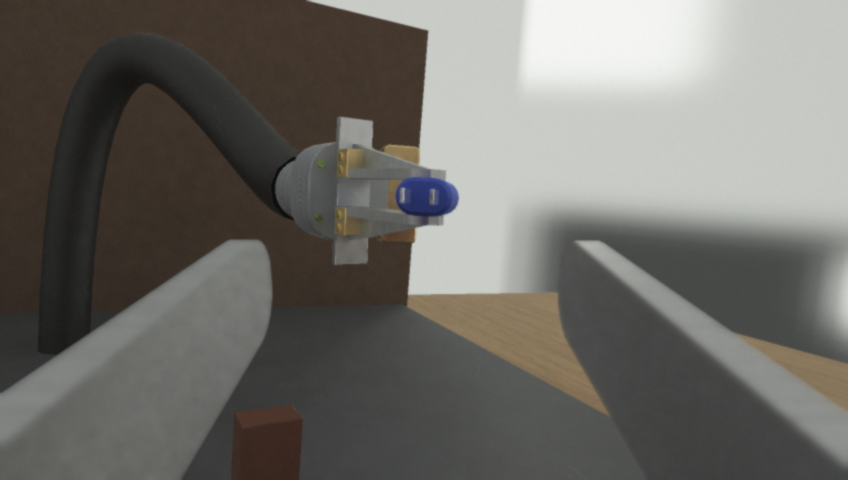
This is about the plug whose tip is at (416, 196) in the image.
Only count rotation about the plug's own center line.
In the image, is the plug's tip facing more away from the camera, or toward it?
toward
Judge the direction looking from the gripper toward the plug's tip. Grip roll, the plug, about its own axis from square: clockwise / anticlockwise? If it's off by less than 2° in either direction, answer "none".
none
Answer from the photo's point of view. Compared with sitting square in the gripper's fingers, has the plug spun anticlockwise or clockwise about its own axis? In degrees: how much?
0.0°
